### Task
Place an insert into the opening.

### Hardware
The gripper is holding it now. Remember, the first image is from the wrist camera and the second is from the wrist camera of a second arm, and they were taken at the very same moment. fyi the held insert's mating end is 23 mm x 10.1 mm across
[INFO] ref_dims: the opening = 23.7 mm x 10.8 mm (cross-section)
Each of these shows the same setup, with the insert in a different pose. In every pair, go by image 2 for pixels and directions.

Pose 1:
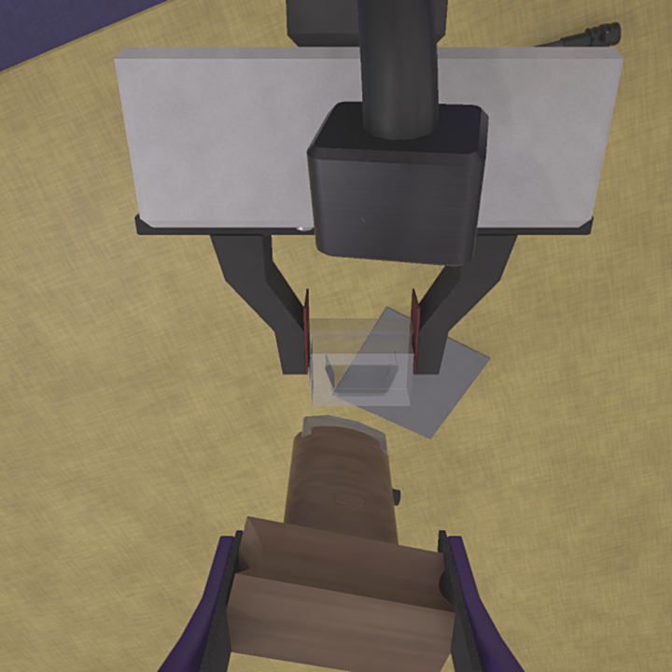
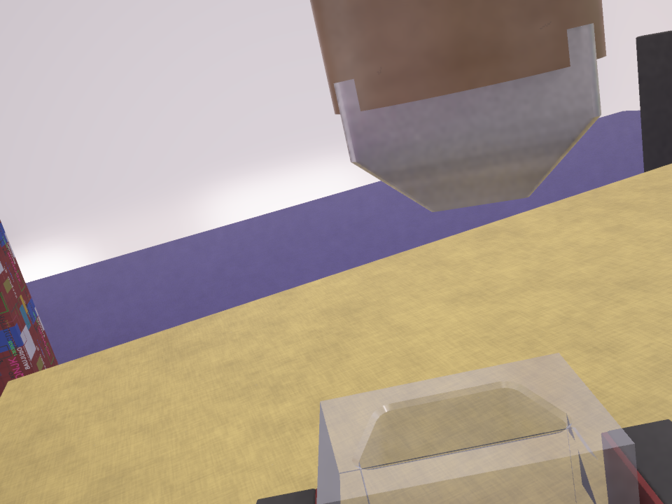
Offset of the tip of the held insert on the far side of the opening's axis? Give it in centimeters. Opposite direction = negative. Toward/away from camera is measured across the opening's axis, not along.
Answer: -0.05
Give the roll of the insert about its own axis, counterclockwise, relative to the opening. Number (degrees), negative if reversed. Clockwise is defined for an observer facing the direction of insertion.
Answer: -14

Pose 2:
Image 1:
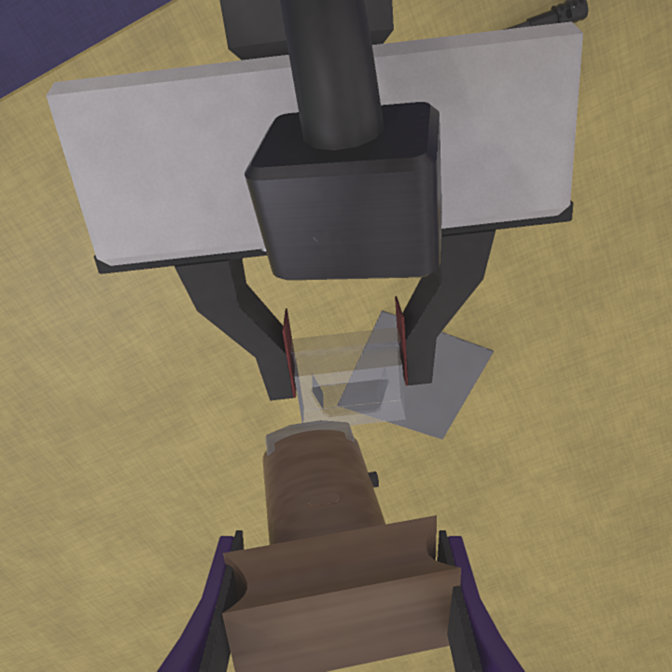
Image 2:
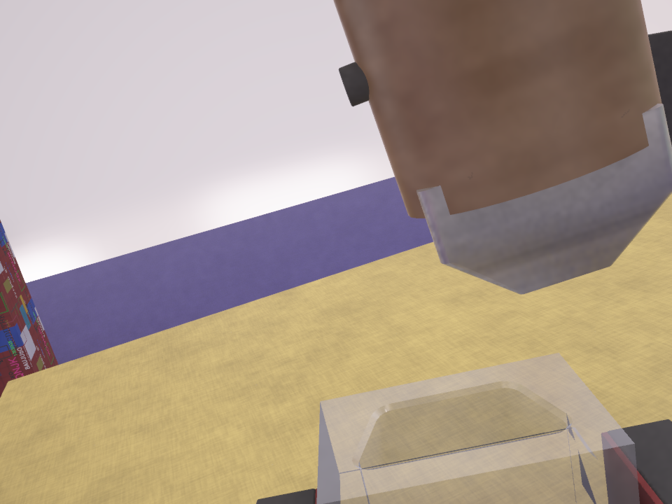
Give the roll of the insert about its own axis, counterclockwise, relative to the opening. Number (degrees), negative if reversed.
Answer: -3
